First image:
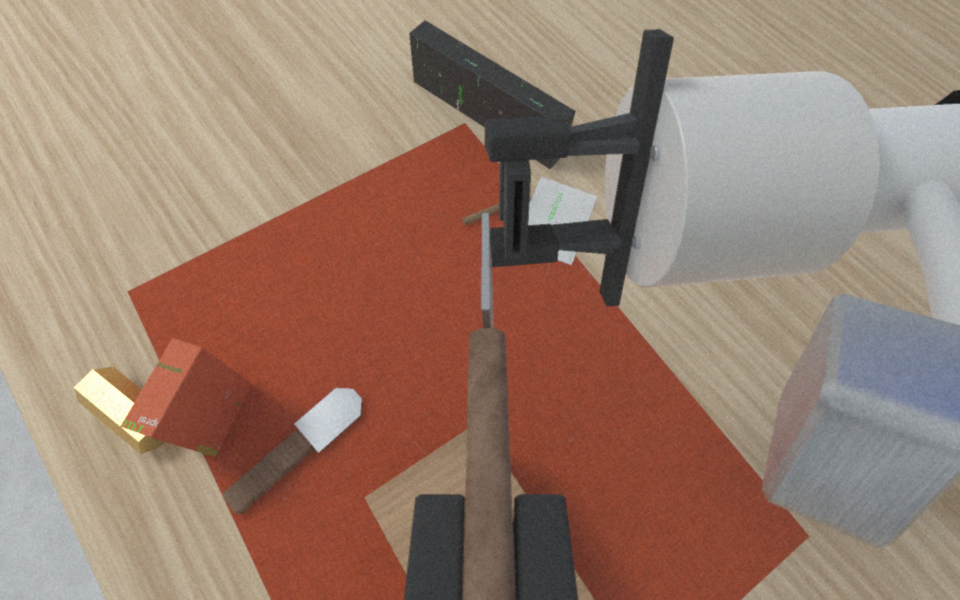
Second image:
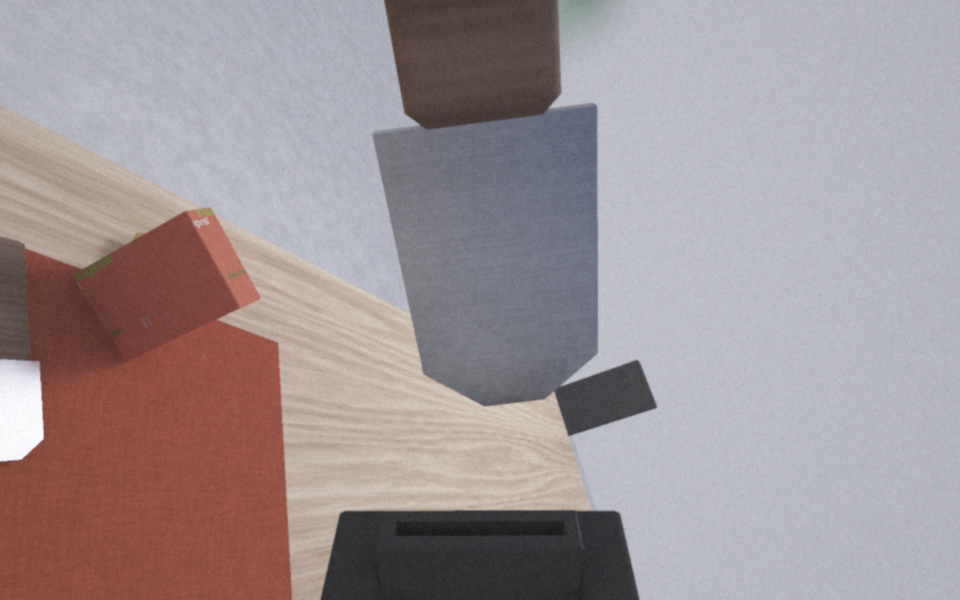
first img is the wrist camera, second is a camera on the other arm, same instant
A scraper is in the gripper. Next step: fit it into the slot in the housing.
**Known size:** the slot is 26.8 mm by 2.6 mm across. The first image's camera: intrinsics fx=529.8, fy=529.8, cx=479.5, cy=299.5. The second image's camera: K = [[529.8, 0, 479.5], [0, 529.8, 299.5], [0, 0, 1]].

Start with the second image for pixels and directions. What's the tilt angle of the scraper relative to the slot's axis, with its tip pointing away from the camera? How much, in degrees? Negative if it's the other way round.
0
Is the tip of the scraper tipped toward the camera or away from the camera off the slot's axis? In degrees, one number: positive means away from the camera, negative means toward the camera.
0
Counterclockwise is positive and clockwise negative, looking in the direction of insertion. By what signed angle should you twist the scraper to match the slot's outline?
-3°
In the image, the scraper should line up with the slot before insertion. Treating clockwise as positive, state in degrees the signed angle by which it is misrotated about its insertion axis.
-3°
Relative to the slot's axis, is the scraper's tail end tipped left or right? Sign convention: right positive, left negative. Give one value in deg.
-7
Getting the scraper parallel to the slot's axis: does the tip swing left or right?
left
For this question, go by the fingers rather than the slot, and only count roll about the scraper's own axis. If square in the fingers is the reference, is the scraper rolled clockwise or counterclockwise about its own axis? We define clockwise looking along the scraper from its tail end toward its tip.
counterclockwise
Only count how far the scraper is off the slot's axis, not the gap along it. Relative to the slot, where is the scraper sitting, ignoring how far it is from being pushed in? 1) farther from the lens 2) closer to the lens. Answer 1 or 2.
1
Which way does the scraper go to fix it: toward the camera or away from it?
Toward the camera, 10.1 mm.
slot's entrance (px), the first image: [517, 218]
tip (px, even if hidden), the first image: [487, 232]
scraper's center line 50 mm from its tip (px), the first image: [488, 370]
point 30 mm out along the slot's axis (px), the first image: [522, 272]
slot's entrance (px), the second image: [479, 528]
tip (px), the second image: [514, 401]
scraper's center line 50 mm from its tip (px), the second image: [476, 53]
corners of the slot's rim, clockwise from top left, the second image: [395, 521], [564, 520], [566, 535], [393, 536]
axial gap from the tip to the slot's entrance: 17.5 mm
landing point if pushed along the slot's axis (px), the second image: [511, 478]
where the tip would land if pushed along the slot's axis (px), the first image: [487, 203]
